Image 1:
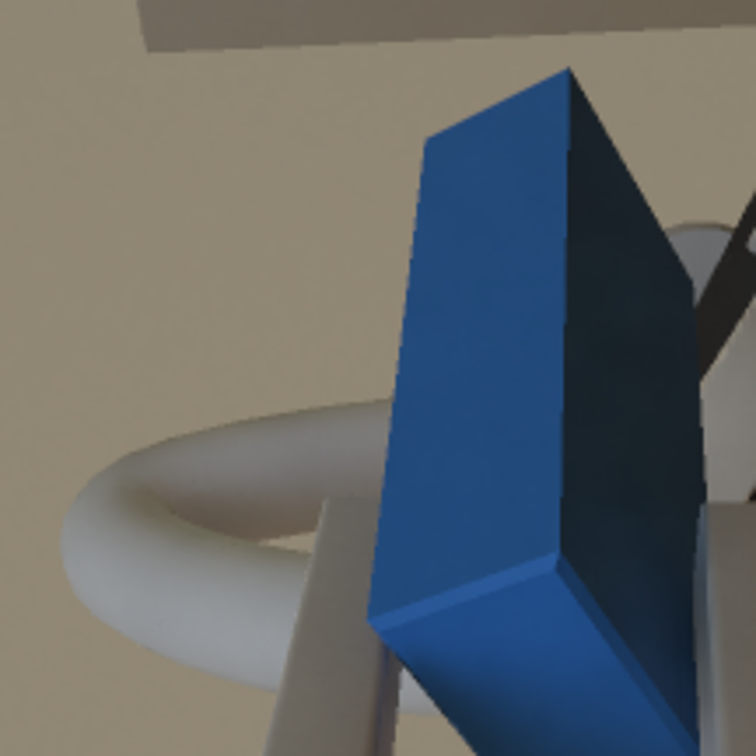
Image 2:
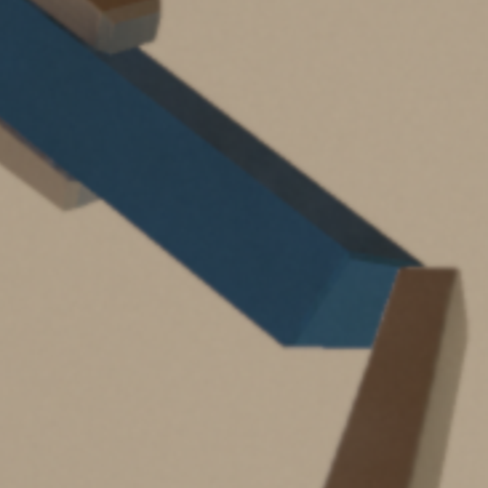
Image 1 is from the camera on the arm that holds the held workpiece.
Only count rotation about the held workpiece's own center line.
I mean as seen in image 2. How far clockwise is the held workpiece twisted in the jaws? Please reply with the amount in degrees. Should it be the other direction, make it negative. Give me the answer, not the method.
28
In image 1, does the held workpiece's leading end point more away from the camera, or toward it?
away
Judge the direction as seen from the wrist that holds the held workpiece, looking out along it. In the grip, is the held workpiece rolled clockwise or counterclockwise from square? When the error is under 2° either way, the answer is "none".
counterclockwise
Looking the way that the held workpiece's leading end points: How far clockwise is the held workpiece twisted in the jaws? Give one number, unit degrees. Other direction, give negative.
-28
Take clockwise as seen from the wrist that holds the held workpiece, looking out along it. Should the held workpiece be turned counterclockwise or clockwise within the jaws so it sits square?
clockwise
